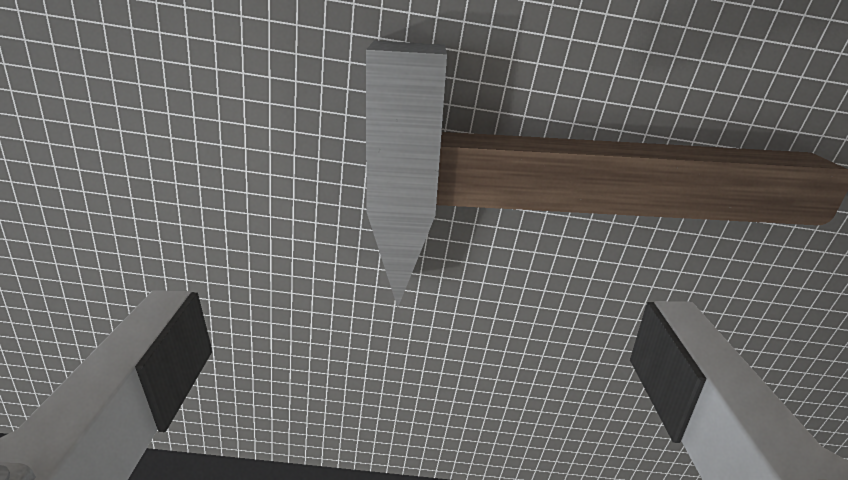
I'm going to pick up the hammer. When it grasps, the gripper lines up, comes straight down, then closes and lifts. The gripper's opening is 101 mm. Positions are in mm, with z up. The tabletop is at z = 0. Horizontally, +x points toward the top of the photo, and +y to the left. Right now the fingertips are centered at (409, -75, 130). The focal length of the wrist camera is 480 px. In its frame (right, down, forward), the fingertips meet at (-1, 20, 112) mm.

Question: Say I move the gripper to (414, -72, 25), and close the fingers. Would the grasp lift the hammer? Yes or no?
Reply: Yes

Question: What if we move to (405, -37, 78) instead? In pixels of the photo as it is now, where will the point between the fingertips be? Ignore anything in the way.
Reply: (311, 235)

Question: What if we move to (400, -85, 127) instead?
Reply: (461, 343)

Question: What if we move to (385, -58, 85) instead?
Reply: (375, 294)

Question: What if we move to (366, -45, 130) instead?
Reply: (314, 448)
